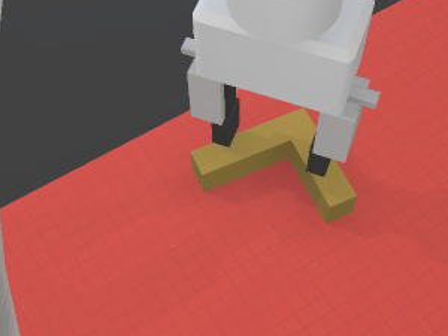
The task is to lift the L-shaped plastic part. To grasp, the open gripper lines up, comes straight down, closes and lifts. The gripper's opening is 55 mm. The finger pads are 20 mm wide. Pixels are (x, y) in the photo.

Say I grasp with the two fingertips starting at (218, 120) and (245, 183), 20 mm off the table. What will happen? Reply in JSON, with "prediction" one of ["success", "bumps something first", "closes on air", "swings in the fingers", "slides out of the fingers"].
{"prediction": "success"}
